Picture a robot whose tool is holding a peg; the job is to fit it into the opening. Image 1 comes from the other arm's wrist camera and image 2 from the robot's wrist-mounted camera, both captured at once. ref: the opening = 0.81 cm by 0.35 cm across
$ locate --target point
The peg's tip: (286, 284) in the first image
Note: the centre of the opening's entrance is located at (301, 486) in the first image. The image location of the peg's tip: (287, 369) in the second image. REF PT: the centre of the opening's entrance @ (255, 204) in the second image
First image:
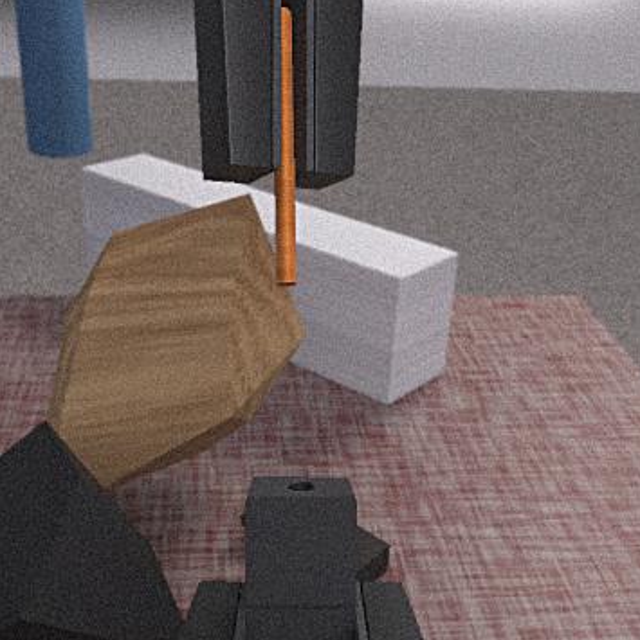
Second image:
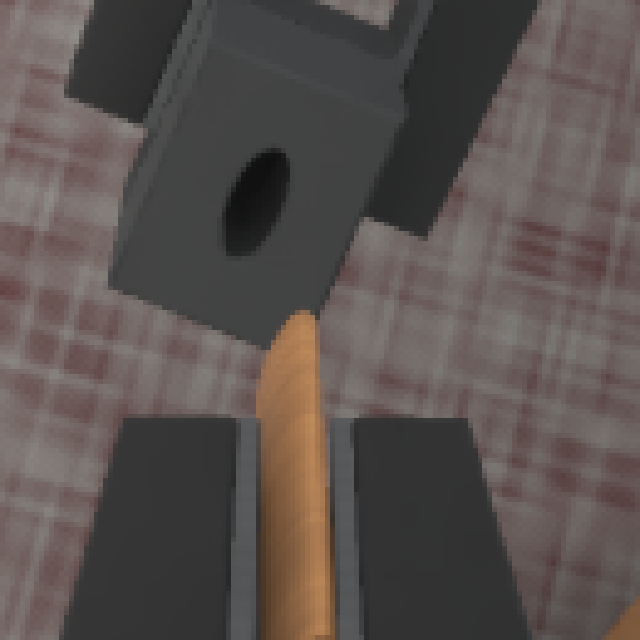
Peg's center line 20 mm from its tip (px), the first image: (283, 135)
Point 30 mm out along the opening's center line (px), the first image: (301, 264)
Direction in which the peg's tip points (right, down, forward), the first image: [0.02, 1.00, 0.02]
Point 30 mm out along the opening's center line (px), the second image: (253, 374)
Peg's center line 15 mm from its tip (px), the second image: (291, 490)
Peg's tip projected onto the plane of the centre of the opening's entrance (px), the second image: (284, 215)
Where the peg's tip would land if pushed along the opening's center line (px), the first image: (286, 486)
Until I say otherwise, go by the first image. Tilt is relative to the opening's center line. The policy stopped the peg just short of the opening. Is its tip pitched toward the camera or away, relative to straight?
Its tip is pitched toward the camera.
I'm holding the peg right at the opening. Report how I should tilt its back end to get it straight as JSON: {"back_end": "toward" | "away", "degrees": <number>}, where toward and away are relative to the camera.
{"back_end": "toward", "degrees": 1.8}
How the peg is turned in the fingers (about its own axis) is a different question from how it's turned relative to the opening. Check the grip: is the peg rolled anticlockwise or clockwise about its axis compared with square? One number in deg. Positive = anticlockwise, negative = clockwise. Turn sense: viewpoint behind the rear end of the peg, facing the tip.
-18.7
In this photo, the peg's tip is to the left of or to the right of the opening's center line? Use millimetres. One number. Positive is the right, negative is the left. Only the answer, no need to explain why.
-2.1
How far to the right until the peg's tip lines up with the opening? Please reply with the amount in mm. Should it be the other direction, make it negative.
+2.1
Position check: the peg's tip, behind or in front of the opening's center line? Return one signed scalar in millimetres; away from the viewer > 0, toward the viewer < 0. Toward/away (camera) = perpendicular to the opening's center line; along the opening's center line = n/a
0.0
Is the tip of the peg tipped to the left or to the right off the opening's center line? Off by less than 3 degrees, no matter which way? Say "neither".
neither
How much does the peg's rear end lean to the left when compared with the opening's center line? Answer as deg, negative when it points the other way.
+1.3
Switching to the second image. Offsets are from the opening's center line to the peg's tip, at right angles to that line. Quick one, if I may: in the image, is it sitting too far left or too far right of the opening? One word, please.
right
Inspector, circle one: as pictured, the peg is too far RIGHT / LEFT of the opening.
Right
